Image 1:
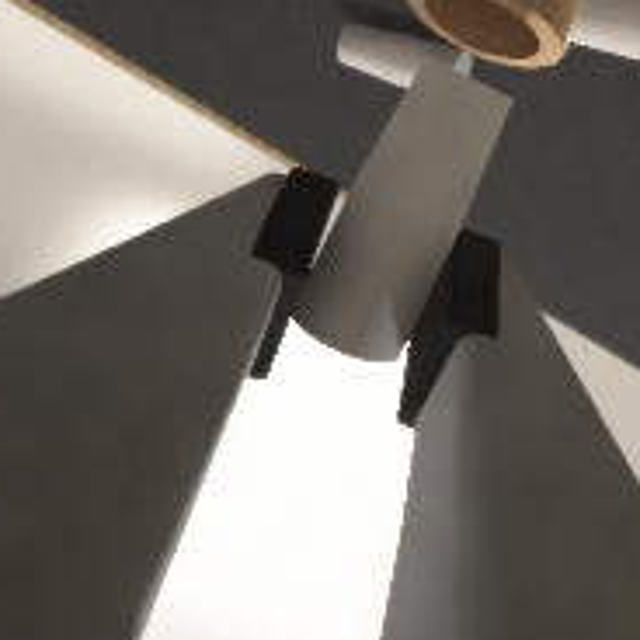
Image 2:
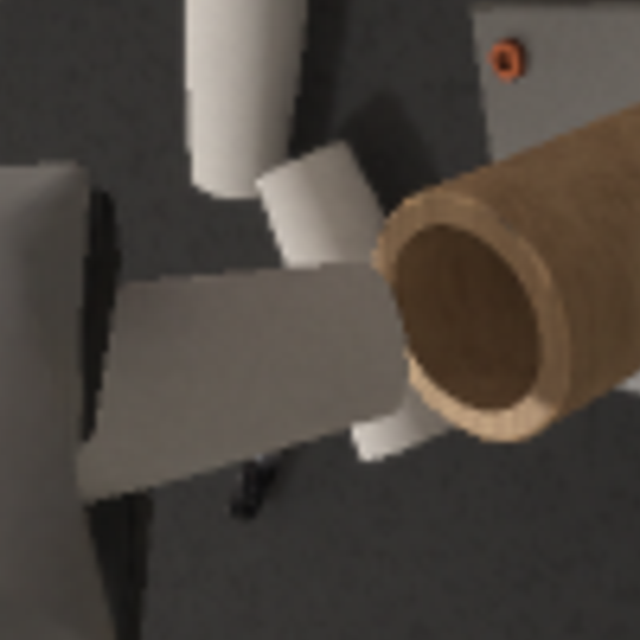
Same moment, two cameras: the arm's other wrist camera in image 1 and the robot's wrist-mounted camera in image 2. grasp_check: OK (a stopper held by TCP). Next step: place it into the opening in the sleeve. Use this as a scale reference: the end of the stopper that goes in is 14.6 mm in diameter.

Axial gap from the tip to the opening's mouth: 5.0 mm
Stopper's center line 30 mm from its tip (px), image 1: [367, 289]
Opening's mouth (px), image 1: [482, 26]
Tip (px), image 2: [373, 337]
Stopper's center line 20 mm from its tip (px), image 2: [117, 388]
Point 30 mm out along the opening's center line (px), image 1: [383, 257]
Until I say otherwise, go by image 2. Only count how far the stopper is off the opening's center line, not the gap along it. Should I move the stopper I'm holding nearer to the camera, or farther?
I should move it nearer.
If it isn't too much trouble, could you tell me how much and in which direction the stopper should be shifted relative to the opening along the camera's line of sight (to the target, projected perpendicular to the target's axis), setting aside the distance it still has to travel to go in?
4.3 mm toward the camera
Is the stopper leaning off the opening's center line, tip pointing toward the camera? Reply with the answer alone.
Yes
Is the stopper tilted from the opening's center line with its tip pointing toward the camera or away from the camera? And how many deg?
Toward, 14 degrees
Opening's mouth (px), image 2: [462, 319]
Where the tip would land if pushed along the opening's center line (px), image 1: [484, 43]
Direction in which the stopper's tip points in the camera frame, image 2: [0.94, -0.16, 0.31]
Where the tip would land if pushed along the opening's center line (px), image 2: [420, 315]
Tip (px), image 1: [470, 78]
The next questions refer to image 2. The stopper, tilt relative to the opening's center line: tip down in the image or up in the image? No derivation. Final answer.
Down
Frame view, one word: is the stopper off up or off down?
up
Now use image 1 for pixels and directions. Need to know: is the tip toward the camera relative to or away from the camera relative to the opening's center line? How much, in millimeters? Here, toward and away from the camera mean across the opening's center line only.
Away, 4.5 mm
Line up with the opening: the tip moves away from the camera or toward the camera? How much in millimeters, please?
Toward, 4.5 mm
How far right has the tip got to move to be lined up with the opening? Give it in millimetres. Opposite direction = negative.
-1.1
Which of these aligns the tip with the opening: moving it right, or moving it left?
Left
